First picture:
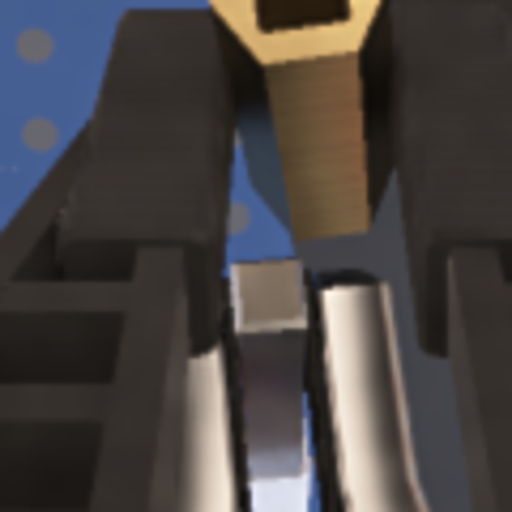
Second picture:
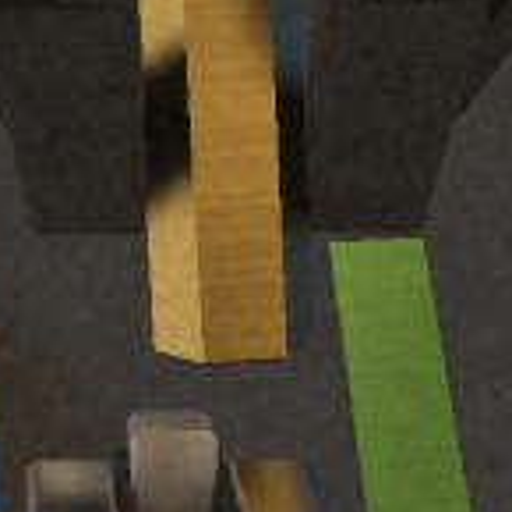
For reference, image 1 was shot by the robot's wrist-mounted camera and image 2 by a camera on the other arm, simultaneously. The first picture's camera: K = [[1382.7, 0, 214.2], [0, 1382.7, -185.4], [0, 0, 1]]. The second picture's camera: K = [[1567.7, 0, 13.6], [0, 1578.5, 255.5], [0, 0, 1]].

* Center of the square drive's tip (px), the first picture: (268,291)
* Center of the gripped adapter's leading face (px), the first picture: (323,176)
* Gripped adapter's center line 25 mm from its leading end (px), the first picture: (305,38)
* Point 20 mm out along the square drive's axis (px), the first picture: (266,197)
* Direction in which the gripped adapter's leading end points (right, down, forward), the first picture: [0.11, 0.62, 0.78]
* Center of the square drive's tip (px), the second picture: (172,420)
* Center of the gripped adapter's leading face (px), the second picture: (235,347)
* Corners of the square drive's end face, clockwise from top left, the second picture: (135,410), (203,411), (210,429), (139,429)
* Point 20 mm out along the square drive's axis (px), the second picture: (177,158)
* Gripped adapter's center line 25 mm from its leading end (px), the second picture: (218,37)
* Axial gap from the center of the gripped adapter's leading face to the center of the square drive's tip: 3.8 mm
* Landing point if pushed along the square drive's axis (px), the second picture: (233,392)
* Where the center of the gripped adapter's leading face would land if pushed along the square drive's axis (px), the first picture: (322,194)
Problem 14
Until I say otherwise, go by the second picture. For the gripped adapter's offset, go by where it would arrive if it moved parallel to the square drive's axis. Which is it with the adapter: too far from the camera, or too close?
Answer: Too far from the camera, 9.1 mm.
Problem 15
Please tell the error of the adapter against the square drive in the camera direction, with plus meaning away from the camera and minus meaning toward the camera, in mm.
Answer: +9.1 mm
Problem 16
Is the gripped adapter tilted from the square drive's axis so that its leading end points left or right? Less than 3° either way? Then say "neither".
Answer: Right
